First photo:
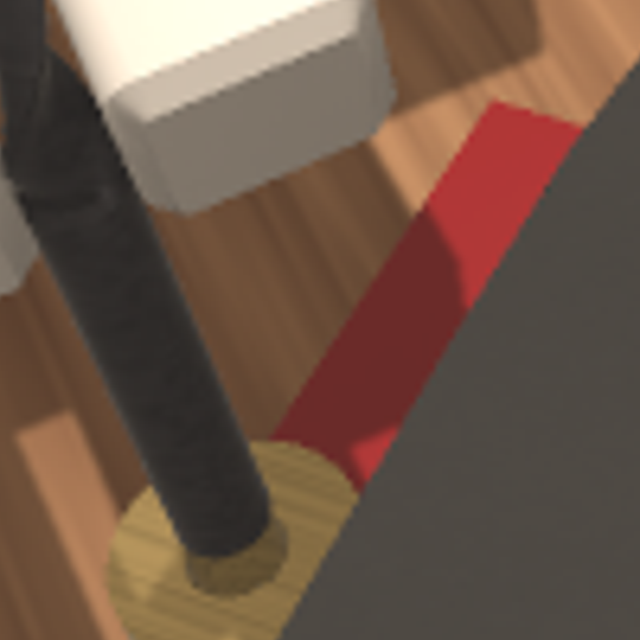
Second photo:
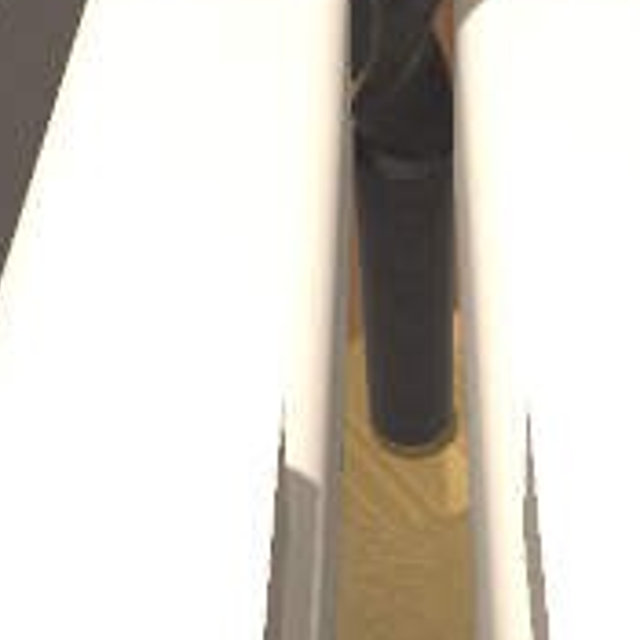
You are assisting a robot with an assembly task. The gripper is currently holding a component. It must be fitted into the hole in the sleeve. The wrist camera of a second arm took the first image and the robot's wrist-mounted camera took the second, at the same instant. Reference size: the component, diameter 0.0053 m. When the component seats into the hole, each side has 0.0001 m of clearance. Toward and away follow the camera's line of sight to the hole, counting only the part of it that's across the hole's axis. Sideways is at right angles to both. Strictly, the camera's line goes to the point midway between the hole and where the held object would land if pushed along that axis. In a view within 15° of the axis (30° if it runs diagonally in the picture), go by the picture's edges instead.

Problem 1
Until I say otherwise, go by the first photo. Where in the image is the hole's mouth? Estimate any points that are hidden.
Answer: (235, 550)

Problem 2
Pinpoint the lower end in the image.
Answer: (226, 521)

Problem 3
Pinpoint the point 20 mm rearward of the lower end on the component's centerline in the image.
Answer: (120, 289)

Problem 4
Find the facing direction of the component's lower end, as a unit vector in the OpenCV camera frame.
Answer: [0.12, 0.65, 0.75]

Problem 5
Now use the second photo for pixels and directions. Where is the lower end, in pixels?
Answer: (410, 412)

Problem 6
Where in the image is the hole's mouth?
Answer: (413, 419)

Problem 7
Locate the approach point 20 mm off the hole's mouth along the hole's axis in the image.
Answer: (412, 234)

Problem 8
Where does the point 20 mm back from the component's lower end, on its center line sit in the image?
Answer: (405, 227)

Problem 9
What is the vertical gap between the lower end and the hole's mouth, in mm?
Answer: 1.9

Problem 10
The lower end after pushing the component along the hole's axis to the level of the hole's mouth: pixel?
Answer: (410, 427)

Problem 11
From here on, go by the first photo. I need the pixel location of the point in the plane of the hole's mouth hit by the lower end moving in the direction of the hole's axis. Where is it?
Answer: (235, 540)

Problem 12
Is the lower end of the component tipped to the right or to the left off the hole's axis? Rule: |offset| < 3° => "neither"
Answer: neither

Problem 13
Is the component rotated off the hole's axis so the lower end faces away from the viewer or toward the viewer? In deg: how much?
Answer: 1° toward

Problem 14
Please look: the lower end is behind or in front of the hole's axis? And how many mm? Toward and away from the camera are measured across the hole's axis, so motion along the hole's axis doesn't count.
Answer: 0.6 mm behind

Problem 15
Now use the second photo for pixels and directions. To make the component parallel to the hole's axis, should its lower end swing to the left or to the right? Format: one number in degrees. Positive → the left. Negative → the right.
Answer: 1

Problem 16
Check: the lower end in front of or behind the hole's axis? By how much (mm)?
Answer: 0.6 mm in front
